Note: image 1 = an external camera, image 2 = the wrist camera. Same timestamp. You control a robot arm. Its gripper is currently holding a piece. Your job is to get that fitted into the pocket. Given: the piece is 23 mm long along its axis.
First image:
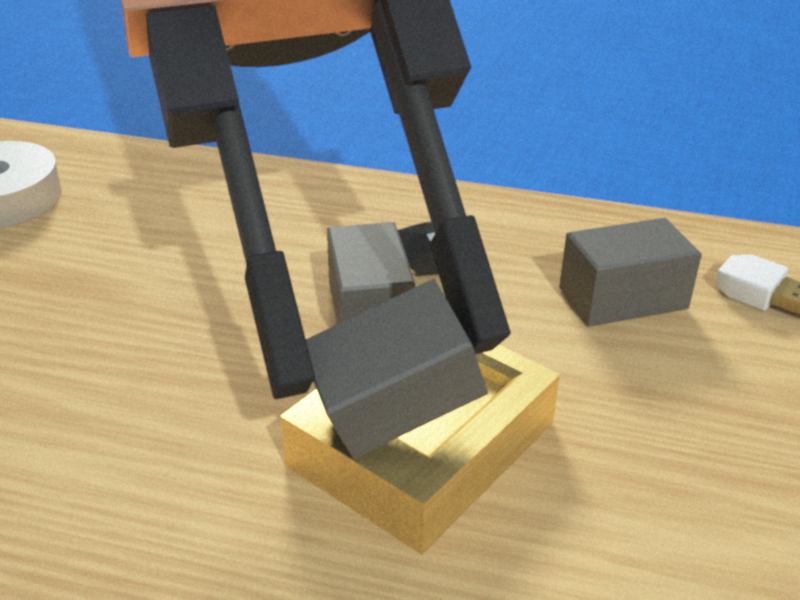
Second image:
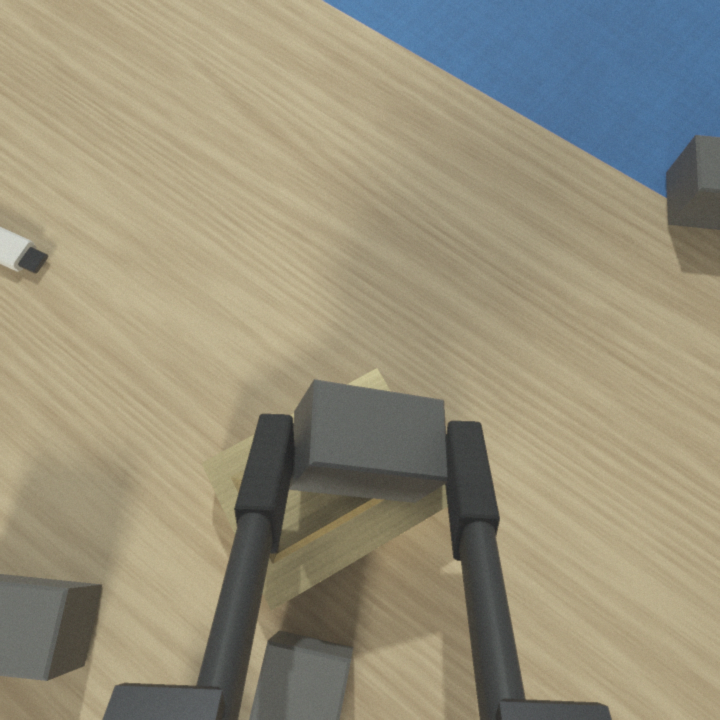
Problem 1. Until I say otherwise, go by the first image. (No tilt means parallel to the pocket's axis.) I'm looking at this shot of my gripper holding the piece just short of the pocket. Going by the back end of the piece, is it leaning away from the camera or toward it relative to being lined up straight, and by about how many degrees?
Toward the camera, 17°

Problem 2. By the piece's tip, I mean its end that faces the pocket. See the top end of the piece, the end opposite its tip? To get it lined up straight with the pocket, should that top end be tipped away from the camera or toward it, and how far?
Away from the camera, 17 degrees.

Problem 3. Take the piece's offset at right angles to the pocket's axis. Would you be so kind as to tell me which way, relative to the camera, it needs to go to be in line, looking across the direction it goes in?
Away from the camera

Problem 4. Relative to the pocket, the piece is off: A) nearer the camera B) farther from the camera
A

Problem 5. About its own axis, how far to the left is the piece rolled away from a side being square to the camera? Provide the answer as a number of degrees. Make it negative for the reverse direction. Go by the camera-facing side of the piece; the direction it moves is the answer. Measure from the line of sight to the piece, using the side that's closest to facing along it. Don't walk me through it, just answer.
0

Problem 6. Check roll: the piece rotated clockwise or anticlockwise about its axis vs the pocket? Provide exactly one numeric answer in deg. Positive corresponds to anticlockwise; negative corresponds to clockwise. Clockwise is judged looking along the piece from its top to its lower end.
-31

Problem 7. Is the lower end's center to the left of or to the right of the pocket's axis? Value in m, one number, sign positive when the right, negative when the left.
-0.0078

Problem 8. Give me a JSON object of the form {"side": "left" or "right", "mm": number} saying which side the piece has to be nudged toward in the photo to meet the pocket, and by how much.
{"side": "right", "mm": 7.8}
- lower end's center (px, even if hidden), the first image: (405, 393)
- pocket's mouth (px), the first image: (436, 390)
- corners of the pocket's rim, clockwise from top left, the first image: (355, 407), (442, 338), (513, 373), (428, 449)
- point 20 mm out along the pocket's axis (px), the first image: (438, 329)
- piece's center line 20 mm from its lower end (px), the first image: (384, 349)
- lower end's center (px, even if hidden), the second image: (353, 457)
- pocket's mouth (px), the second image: (314, 483)
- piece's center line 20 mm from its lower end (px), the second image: (378, 433)
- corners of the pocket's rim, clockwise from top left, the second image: (239, 479), (351, 418), (390, 487), (275, 553)
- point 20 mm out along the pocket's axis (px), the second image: (308, 475)
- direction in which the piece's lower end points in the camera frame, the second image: [-0.33, 0.45, 0.83]
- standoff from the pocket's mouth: 0.0077 m
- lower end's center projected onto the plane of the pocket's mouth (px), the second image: (354, 461)
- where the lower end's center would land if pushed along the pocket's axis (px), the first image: (404, 416)
